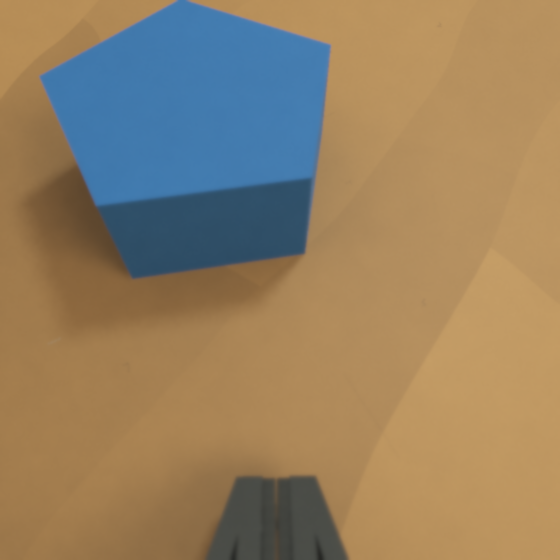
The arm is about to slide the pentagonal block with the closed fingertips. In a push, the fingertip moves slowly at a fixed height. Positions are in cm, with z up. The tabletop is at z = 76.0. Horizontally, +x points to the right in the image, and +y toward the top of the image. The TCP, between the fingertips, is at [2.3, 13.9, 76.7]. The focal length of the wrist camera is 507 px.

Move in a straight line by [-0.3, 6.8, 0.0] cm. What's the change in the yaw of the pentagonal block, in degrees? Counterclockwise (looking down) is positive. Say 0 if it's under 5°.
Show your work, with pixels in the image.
The push goes from [276, 490] to [265, 172].
In the image, it goes mostly up.
The center of mass is at [201, 138]. Projected to the push's height, it's at [204, 155].
The push's line passes right of the center of mass.
Pushing up, right of the center of mass, turns it counterclockwise.
Answer: 15

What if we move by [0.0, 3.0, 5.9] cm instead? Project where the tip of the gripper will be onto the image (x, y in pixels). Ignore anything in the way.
[276, 48]
